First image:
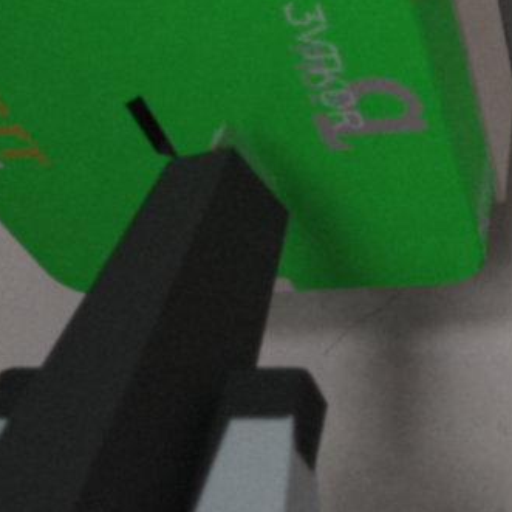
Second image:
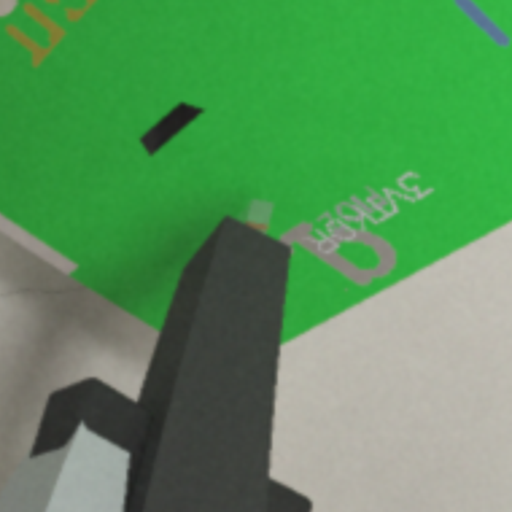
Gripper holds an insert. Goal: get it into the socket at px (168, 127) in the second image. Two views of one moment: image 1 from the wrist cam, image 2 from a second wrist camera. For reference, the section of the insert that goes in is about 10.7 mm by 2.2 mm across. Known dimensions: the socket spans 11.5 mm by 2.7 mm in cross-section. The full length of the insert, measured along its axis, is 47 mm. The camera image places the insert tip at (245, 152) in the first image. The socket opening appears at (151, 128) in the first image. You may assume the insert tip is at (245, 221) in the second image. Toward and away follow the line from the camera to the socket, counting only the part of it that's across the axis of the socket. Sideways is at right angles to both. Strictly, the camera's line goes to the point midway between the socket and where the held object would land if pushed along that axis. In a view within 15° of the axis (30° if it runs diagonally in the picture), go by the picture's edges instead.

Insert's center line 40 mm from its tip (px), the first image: (110, 493)
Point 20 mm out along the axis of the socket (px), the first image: (82, 261)
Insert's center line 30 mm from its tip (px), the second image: (190, 452)
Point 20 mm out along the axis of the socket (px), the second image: (117, 265)
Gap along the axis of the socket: 5 mm
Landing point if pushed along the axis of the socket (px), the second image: (252, 192)
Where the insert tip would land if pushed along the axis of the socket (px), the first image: (256, 124)

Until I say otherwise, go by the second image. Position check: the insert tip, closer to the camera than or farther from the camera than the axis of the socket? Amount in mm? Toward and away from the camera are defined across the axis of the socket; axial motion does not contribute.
Farther, 6 mm

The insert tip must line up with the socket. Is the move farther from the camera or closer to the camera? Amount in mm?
Closer, 6 mm

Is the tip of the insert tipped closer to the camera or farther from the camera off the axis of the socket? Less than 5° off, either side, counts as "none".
none

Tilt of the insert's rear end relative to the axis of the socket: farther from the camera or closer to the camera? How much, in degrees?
0°

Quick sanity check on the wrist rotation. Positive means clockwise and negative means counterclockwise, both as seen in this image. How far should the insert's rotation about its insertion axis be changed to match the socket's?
11°

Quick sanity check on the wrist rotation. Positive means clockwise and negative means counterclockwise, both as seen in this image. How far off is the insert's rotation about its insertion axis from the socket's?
-11°
